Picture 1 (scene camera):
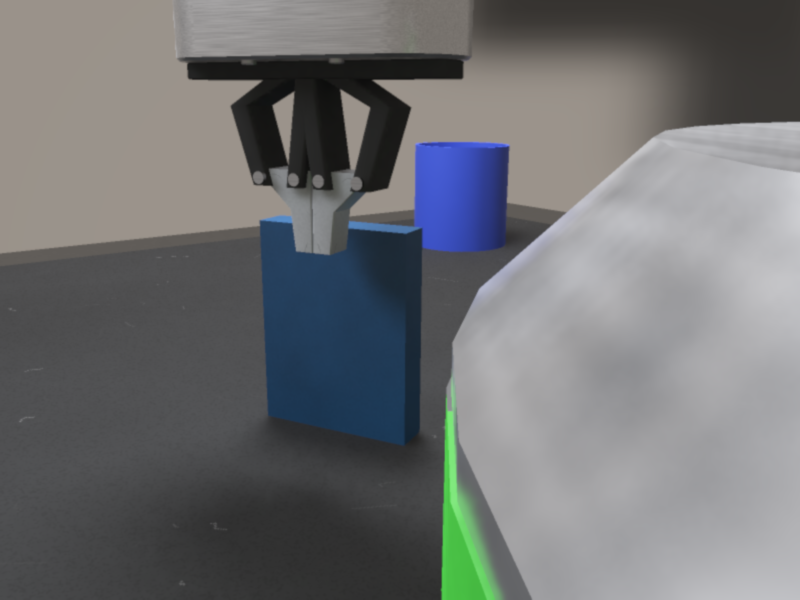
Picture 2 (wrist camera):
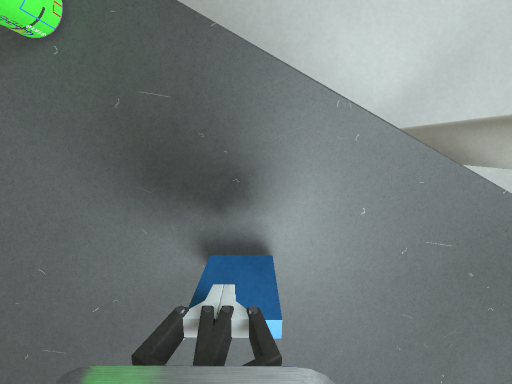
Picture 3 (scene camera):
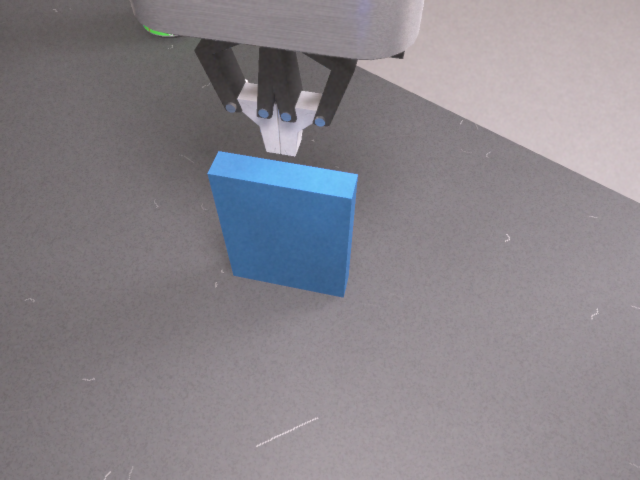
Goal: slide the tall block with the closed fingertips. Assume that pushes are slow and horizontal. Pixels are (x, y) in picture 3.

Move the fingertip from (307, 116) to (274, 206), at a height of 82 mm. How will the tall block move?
It starts to tip over.
